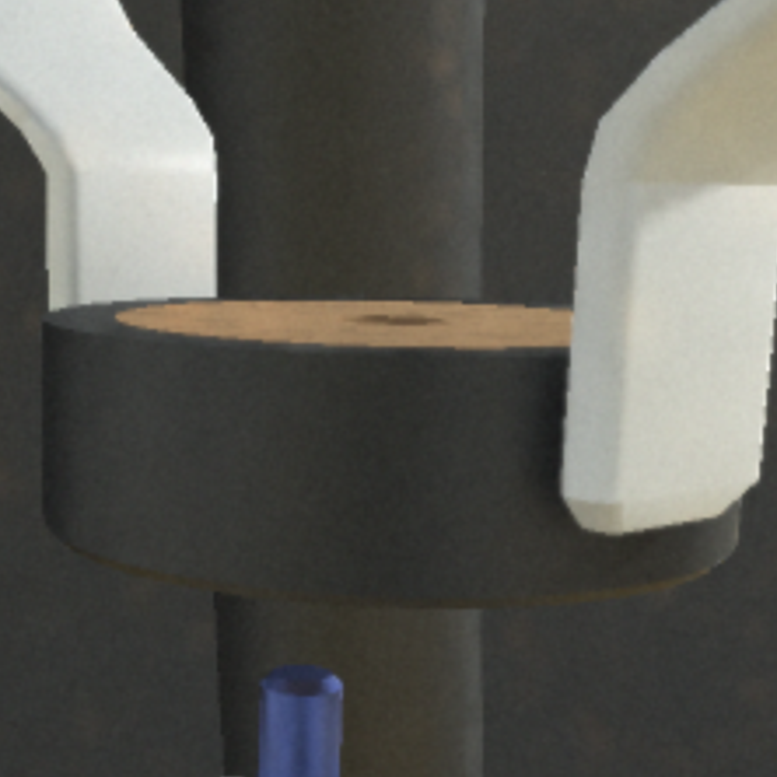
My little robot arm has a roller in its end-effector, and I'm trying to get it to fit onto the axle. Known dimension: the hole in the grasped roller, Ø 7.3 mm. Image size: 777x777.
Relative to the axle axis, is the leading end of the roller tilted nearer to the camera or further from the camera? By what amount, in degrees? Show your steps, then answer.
Leading end at [382, 527]
10 mm back along its center line: [389, 380]
If it were straight, that would be at [389, 380]
The difference has a component of 0.0 px nearer to the camera
At about 1.75 px/mm, that's 0.0 / 1.75 = 0.0 mm
Its rear end leans asin(0.0 / 10) = 0° that way
=> 0°
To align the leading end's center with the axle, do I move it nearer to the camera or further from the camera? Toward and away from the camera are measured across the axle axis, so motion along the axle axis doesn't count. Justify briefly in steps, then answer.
Leading end at [382, 527], axle at [301, 672]
Gap along the axis ≈ 11.8 mm
Pushed straight on, it lands at [375, 693]
Its miss has a component of 18.1 px nearer to the camera
Scale that way ≈ 4.07 px/mm
Offset = 18.1 / 4.07 = 4.4 mm
=> further
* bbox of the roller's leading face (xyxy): [44, 470, 734, 611]
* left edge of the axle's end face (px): [272, 671]
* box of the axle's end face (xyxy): [272, 664, 331, 681]
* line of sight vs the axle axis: 74°
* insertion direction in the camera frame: [-0.02, 0.97, 0.25]
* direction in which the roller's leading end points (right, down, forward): [-0.02, 0.97, 0.25]
